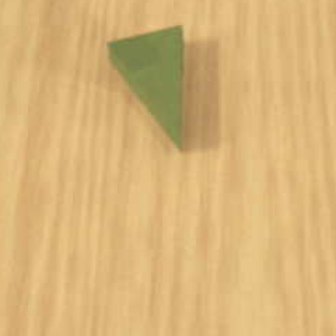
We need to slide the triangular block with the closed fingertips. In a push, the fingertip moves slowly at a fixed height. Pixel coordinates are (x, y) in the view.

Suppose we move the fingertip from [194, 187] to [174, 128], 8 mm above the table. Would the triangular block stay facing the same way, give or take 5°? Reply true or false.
true

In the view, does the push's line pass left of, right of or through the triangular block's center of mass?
Through it

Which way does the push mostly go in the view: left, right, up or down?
up
